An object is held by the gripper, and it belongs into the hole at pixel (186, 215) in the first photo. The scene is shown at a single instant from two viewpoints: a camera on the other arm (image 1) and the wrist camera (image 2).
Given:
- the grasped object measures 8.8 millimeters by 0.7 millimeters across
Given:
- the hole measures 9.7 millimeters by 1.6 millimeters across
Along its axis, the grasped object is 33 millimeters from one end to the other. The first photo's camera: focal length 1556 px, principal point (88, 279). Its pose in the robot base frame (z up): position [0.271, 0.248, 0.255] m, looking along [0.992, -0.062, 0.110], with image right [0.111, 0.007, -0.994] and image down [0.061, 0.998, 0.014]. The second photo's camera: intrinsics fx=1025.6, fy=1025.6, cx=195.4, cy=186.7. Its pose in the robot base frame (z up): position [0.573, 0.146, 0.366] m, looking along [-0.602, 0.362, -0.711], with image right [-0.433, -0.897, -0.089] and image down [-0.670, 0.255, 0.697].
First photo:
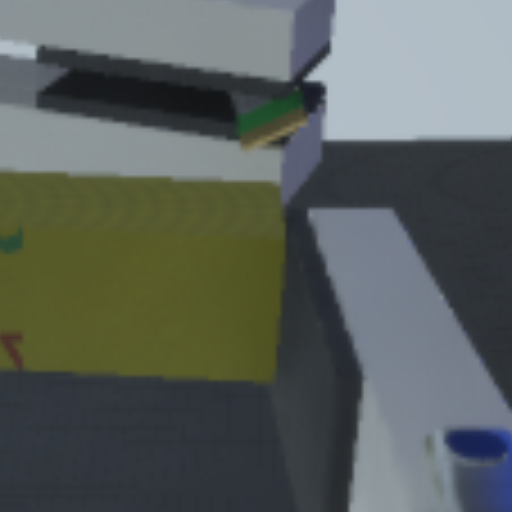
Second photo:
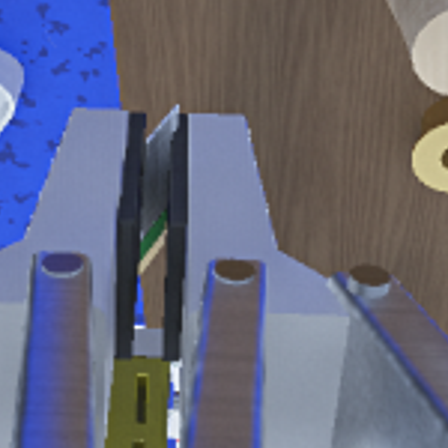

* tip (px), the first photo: (275, 136)
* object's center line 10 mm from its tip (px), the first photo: (267, 106)
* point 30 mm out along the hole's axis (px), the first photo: (189, 121)
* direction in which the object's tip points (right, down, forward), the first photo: [-0.01, 0.47, -0.88]
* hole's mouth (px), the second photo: (141, 397)
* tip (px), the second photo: (148, 260)
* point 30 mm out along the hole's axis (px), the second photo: (145, 294)
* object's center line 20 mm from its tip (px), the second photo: (156, 182)
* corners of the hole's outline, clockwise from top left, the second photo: (138, 374), (146, 375), (144, 422), (135, 421)
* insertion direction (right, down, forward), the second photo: [-0.06, 0.69, 0.72]
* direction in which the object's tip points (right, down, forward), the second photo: [-0.10, 0.65, 0.76]
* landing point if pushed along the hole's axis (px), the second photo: (144, 348)
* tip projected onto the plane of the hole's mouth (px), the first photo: (284, 218)
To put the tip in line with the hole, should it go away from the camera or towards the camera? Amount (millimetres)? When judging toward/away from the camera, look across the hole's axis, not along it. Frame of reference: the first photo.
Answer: 0.9 mm towards
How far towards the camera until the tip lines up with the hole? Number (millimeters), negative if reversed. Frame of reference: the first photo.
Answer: +0.9
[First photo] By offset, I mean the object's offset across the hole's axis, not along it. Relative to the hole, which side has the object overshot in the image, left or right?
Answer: Right
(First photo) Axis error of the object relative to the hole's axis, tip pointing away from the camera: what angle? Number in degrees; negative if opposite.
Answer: +2
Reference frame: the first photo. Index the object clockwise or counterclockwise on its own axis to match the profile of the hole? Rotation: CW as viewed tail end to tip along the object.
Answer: counterclockwise
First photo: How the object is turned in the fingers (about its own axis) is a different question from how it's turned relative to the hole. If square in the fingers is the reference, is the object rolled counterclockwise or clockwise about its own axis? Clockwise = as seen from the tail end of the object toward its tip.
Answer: clockwise
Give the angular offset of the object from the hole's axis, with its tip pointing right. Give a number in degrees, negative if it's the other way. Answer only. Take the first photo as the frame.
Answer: +3
